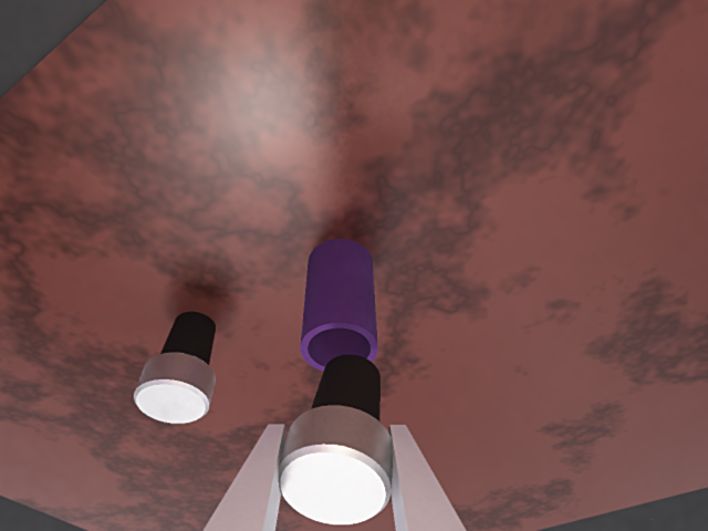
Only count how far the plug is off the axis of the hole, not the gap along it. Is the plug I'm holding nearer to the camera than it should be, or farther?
It's nearer than it should be.

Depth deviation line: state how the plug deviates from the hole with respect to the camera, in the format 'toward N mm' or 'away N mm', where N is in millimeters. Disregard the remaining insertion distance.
toward 2 mm

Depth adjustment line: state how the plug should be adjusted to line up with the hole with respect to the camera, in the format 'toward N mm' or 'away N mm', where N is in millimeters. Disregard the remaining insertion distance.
away 2 mm

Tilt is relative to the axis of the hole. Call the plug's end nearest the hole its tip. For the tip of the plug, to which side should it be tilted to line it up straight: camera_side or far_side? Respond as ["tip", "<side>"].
["tip", "camera_side"]

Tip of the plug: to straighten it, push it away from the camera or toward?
Toward

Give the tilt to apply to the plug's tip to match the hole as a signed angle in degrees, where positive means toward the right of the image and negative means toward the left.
-7°

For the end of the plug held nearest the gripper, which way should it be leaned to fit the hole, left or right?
right

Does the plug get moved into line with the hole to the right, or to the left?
left

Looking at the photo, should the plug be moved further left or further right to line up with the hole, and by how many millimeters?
Further left, 3 mm

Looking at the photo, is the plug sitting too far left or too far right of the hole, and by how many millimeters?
Too far right, 3 mm
